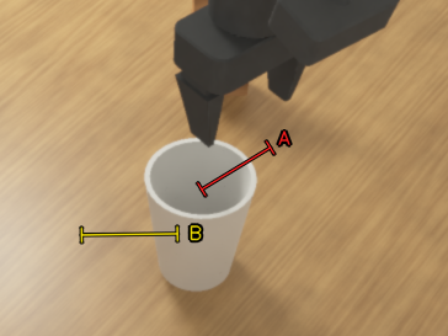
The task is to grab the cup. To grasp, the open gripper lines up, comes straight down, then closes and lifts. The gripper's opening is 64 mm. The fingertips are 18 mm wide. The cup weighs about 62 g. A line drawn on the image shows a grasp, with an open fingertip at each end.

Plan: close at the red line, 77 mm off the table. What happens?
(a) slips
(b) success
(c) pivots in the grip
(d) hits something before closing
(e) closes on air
b
